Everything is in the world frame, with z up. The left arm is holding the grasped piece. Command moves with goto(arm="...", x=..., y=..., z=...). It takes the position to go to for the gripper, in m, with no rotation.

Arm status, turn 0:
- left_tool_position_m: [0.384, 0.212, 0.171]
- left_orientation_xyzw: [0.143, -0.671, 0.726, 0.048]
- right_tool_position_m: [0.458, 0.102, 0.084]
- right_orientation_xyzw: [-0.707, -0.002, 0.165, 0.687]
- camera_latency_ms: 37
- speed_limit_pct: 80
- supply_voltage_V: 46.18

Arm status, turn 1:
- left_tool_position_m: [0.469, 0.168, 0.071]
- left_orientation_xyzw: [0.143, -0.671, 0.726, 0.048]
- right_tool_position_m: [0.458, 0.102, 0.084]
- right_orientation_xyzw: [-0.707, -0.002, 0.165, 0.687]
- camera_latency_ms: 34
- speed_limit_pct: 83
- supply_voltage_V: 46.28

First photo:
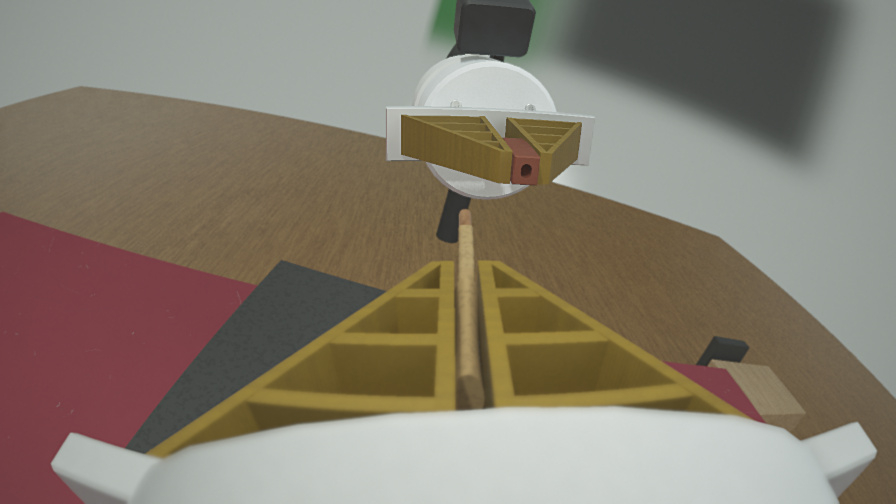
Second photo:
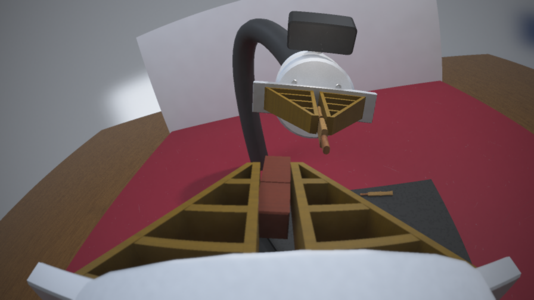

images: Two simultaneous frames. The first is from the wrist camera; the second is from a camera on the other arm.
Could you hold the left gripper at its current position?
goto(arm="left", x=0.469, y=0.168, z=0.071)
